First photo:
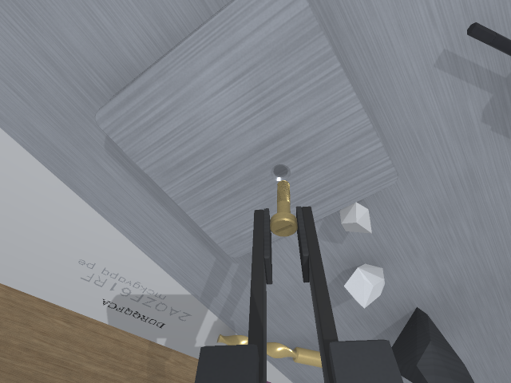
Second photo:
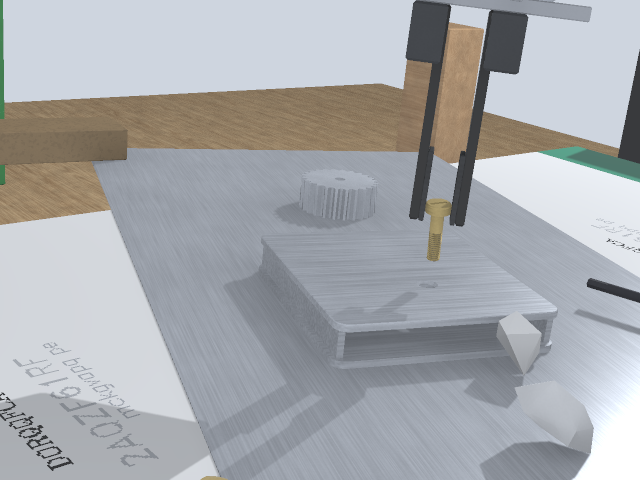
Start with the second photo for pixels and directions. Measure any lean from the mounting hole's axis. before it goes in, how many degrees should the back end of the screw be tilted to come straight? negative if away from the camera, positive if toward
-8°
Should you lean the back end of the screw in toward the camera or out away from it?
away
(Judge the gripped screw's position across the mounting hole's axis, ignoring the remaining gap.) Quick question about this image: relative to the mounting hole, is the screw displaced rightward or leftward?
It's displaced rightward.
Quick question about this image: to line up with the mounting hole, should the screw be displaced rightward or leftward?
It should be displaced leftward.
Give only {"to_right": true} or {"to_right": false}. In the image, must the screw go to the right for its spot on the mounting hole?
{"to_right": false}
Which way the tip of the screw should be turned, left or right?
It should be turned to the left.
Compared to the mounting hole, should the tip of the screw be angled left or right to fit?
Left.
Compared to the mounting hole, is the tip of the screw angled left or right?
Right.
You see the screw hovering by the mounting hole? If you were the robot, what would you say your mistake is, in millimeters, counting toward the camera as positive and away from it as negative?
-1.0 mm
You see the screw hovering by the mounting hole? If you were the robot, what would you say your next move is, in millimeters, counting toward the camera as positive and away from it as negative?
+1.0 mm
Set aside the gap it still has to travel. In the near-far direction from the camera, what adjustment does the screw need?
Move it nearer the camera.
